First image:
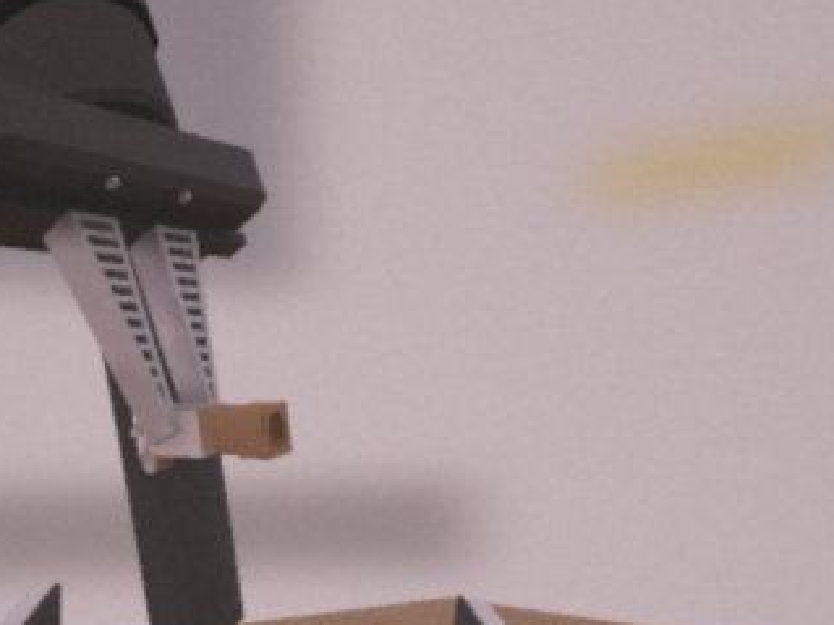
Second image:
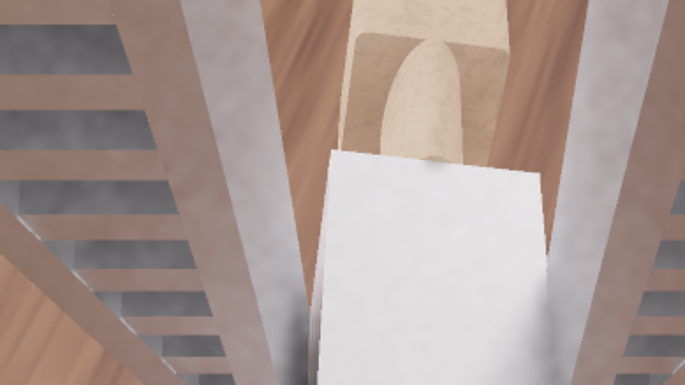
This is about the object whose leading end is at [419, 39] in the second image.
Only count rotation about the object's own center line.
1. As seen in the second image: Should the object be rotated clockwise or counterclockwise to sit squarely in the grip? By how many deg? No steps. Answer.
Counterclockwise, 8.4 degrees
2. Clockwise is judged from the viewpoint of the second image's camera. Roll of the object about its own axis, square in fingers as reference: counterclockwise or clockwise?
Clockwise
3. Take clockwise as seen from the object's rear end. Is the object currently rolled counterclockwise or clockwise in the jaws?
Clockwise
